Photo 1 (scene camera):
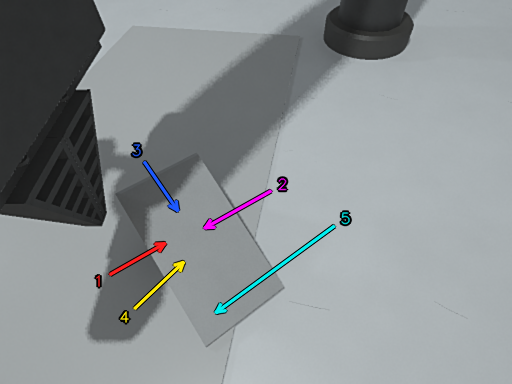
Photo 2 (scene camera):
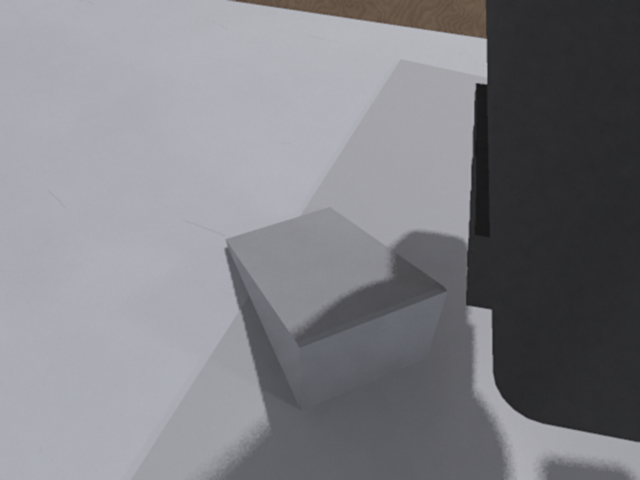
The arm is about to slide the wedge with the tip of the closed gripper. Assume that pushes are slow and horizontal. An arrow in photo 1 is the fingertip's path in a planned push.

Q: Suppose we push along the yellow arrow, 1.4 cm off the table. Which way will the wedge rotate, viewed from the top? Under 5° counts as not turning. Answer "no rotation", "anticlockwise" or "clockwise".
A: anticlockwise
